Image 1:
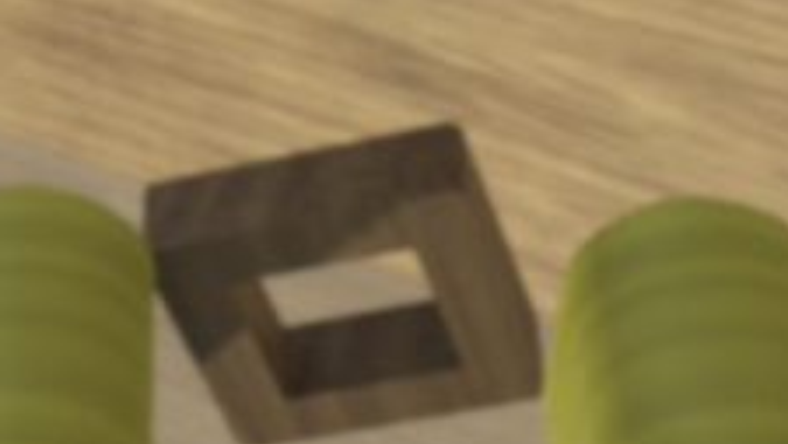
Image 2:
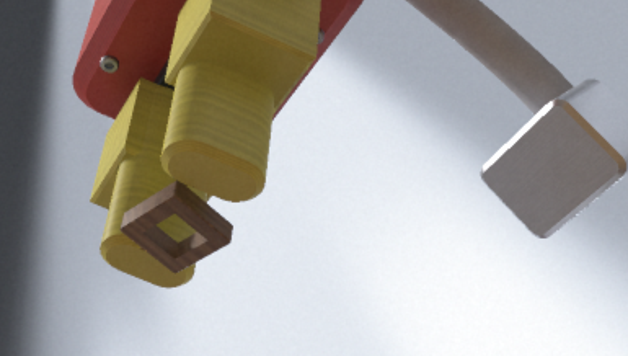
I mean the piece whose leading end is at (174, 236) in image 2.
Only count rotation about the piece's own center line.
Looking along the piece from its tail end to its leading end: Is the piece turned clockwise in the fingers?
no
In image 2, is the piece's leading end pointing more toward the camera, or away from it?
toward
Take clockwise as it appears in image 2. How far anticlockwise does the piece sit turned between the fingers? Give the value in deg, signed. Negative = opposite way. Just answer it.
-20
